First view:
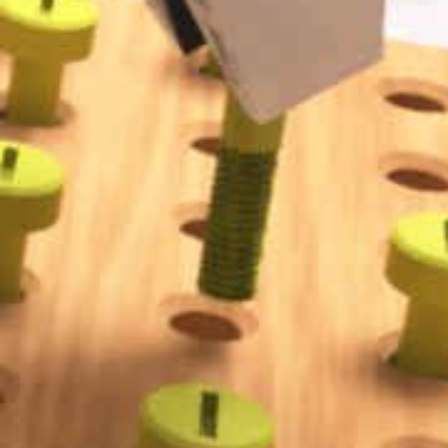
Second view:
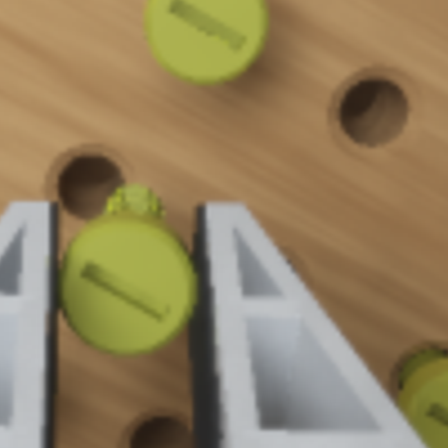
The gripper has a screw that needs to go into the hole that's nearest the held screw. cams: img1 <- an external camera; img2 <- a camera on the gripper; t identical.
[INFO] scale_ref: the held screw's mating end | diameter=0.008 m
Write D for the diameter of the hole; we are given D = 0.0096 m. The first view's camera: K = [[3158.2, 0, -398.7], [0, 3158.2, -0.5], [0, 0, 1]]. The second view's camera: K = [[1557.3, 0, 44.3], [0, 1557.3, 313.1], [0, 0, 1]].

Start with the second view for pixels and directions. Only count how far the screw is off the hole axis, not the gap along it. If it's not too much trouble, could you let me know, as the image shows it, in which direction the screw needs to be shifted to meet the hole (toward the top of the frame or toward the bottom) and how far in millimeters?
Toward the top of the frame, 1.5 mm

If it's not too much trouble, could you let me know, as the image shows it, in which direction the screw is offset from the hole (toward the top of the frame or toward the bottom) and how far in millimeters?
Toward the bottom of the frame, 1.5 mm

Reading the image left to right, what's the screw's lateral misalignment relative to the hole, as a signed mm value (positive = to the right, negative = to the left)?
+5.8 mm

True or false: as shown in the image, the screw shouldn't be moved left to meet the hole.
False

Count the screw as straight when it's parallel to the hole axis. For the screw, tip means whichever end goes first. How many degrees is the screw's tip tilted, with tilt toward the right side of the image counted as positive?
3°

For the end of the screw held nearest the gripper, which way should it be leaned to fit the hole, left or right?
right
